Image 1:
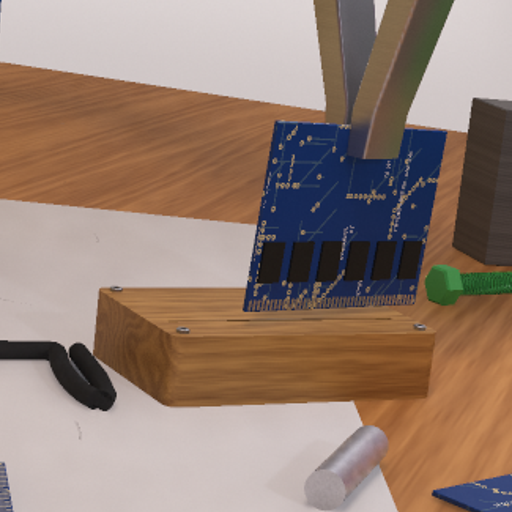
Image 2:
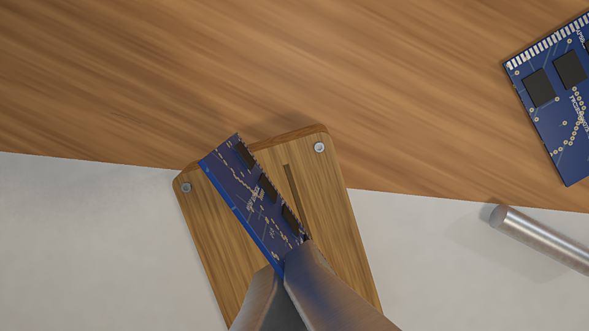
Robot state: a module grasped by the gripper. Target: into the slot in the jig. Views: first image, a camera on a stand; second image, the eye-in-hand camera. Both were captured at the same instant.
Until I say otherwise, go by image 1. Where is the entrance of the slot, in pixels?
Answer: (282, 319)

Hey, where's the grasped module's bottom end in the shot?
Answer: (332, 307)

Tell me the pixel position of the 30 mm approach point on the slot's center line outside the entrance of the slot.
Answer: (293, 233)

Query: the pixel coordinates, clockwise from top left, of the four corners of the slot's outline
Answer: (170, 319), (385, 317), (388, 319), (173, 321)

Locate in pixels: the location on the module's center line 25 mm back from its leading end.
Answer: (345, 237)

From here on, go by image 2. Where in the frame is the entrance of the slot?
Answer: (316, 261)

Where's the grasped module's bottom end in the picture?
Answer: (297, 222)

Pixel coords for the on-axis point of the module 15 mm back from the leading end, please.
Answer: (297, 234)

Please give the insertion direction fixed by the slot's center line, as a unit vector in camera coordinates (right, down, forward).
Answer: [0.00, -0.23, 0.97]

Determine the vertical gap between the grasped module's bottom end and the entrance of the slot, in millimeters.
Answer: 3.5

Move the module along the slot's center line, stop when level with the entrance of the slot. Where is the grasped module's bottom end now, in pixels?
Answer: (297, 219)

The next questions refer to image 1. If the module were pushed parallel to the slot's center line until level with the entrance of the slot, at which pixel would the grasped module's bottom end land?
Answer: (331, 317)

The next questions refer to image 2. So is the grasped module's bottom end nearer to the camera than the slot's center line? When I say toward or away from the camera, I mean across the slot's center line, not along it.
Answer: Yes

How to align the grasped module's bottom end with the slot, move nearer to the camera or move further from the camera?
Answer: Further

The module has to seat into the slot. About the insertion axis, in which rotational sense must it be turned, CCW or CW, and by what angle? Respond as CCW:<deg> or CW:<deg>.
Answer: CW:17

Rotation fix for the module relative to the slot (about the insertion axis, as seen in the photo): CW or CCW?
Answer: CW

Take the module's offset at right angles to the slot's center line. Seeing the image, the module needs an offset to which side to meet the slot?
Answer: The right

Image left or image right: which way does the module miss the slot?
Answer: Image left

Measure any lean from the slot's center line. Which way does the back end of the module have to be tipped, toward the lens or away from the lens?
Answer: Away from the lens

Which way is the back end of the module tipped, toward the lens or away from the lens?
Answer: Toward the lens

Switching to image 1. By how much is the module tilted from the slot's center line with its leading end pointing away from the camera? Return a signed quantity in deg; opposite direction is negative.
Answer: -1

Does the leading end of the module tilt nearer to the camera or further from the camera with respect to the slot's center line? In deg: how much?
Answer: 1° nearer
